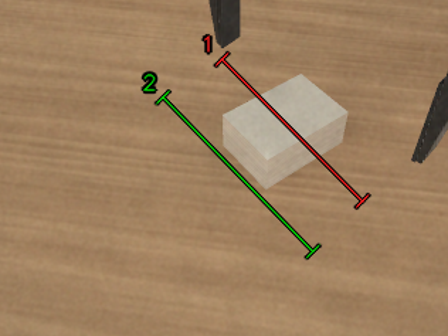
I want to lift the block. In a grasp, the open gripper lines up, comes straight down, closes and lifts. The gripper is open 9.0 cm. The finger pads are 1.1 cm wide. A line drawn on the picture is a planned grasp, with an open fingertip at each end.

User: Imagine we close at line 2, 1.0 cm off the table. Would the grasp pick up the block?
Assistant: No
